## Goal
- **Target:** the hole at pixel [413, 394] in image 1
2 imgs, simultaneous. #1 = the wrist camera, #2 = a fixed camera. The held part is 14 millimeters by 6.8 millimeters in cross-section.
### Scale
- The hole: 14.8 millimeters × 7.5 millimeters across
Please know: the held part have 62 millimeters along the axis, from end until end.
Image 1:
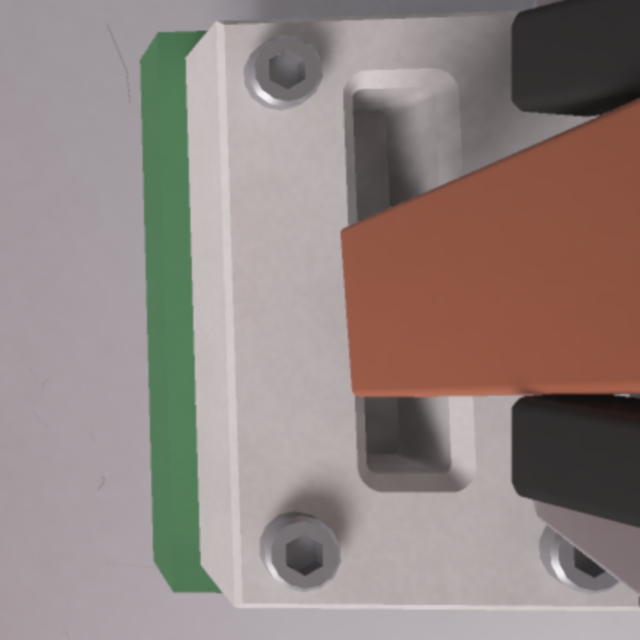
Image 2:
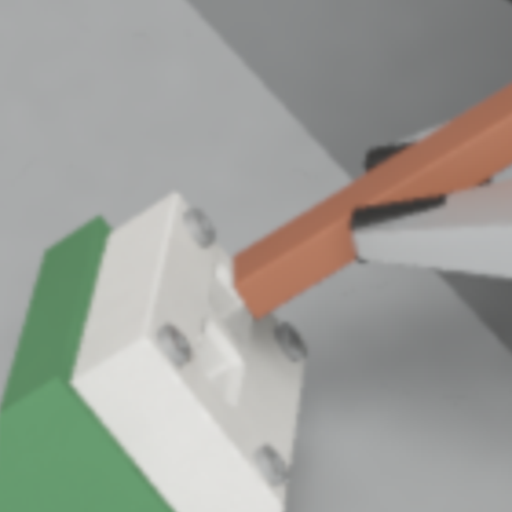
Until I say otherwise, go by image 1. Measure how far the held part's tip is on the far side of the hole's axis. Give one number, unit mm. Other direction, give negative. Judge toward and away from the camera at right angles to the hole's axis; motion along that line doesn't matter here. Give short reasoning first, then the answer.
Image 1: leading end at [384, 311], hole at [413, 394]
Image 2: leading end at [242, 289], hole at [220, 362]
Let g be the gap along the axis, d the offset away from image 1's camera, and s the offset downward in image 1
s ≈ -6.8 mm
In image 1 it looks -3.2 mm out along the axis: 0.43 g + 0.9 d + 0.08 s = -3.2
In image 2 it looks 8.7 mm out along the axis: 0.95 g + 0.05 d - 0.31 s = 8.7
Solving: g = 7.3 mm, d = -6.4 mm
Answer: -6.4
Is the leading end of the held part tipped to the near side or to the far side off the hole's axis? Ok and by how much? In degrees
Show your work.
If it were straight, the held part would be seen about 24° from end-on
It's seen about 27° from end-on
Its tail end leans 27 - 24 = 3° to the far side, so its leading end points to the near side
Answer: near side, 3°
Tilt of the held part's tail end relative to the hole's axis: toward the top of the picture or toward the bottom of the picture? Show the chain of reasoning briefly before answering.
Leading end at [384, 311]
20 mm back along its center line: [550, 276]
If it were straight, that would be at [536, 316]
The difference has a component of 42.3 px toward the top of the picture
At about 16.55 px/mm, that's 42.3 / 16.55 = 2.6 mm
Its tail end leans asin(2.6 / 20) = 7° that way, so its leading end points toward the bottom of the picture
Answer: up
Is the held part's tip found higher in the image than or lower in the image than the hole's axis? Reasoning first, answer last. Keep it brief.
Leading end at [384, 311], hole at [413, 394]
Gap along the axis ≈ 7.3 mm
Pushed straight in, it lands at [348, 309]
Its miss has a component of 74.8 px toward the top of the picture
Scale that way ≈ 10.99 px/mm
Offset = 74.8 / 10.99 = 6.8 mm
Answer: higher
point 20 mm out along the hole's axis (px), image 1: [557, 427]
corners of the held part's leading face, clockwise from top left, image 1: [337, 228], [418, 228], [433, 396], [350, 396]
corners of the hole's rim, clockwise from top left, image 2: [209, 323], [238, 359], [231, 401], [201, 364]
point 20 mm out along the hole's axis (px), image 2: [330, 293]
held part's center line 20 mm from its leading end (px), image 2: [357, 218]
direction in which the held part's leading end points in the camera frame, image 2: [-0.78, 0.49, 0.40]
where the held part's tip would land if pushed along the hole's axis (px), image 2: [203, 314]
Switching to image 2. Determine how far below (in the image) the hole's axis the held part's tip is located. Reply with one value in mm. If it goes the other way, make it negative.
-7.6
